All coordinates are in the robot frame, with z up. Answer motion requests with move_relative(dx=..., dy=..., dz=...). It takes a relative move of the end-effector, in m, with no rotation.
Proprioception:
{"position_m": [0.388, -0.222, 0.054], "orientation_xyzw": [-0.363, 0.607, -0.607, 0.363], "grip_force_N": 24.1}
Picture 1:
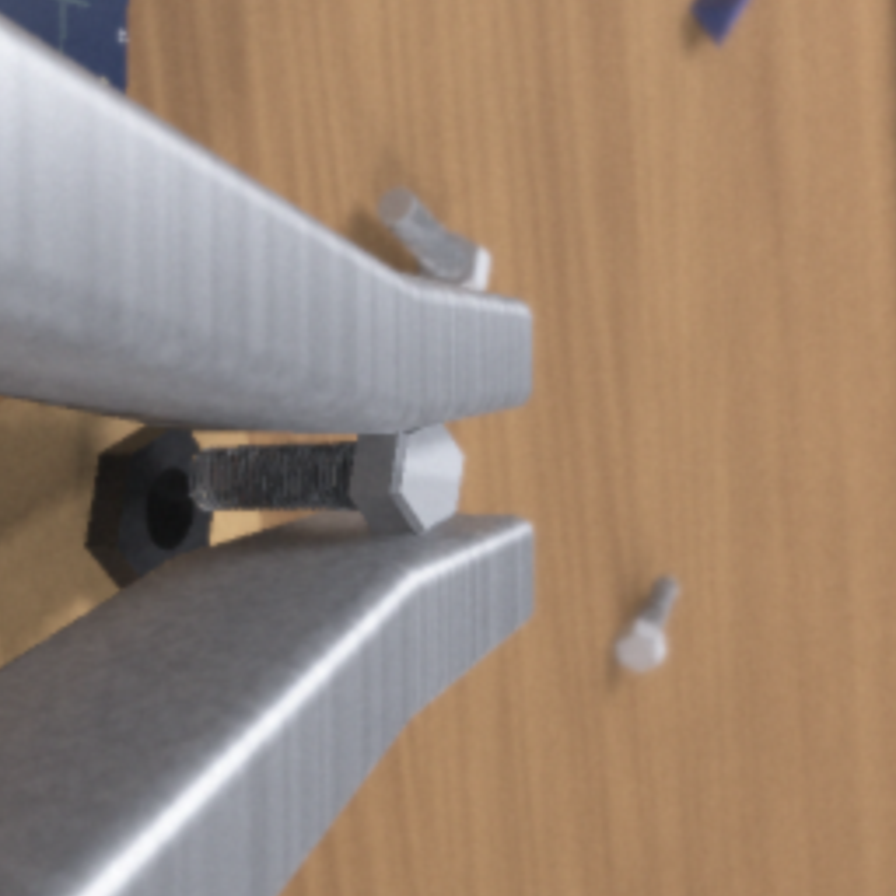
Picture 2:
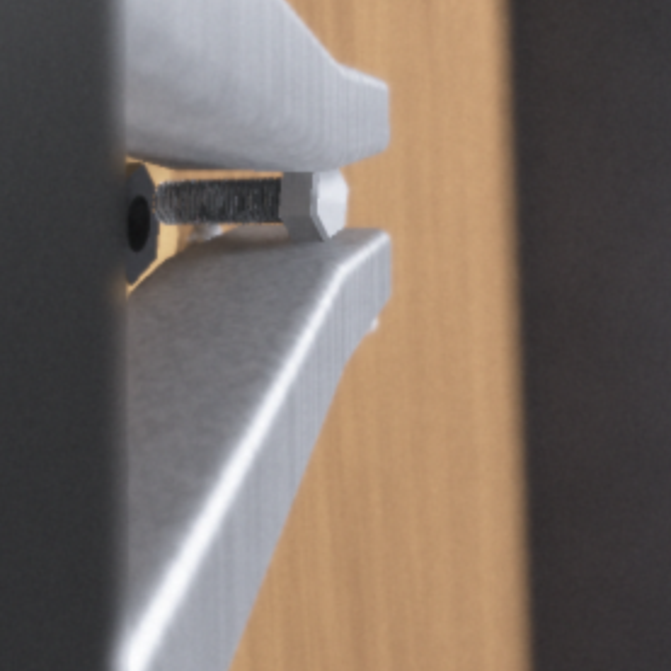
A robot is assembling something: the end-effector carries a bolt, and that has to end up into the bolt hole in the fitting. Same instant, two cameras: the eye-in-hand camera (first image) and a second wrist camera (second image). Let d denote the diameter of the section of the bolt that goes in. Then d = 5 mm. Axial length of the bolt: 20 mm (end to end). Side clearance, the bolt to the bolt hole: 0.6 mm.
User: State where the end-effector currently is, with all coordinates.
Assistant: [0.388, -0.222, 0.054]

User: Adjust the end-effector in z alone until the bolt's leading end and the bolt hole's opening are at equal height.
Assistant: move_relative(dx=0.000, dy=0.000, dz=-0.003)
